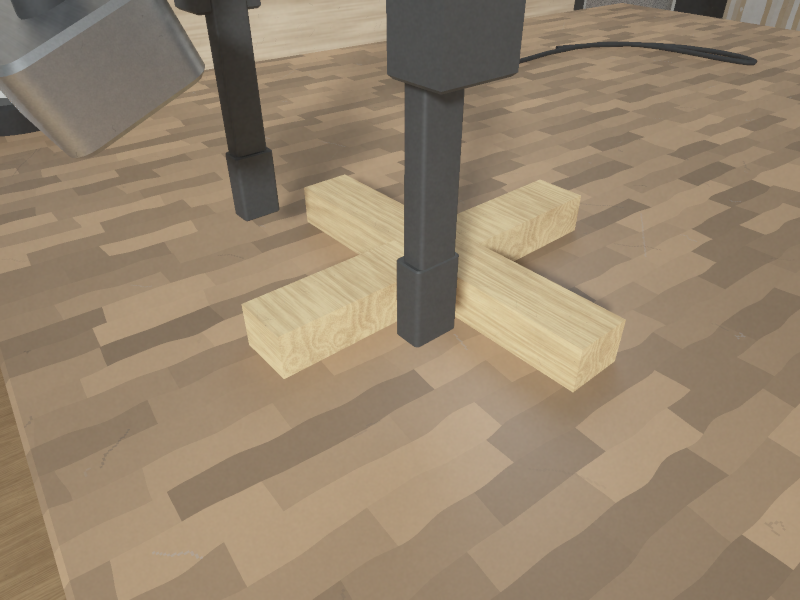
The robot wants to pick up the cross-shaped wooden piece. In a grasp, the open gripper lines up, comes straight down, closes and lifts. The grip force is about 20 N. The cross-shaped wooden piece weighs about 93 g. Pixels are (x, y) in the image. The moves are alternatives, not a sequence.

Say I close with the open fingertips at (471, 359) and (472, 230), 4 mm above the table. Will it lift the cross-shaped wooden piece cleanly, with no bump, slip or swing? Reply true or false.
false

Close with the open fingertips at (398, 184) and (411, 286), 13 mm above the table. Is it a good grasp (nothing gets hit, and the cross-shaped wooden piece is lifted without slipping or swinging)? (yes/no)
no

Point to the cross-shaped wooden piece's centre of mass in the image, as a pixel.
(435, 261)

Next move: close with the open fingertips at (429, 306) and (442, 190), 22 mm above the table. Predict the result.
The fingers miss it, and close on air.

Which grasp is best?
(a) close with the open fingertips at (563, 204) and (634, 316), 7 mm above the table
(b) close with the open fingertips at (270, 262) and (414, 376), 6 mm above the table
(b)

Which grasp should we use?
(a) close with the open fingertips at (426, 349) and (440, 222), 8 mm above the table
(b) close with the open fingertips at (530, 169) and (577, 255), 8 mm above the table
(a)

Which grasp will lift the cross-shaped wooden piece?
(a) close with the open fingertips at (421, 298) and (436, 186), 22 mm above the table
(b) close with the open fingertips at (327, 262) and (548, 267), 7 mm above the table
(b)
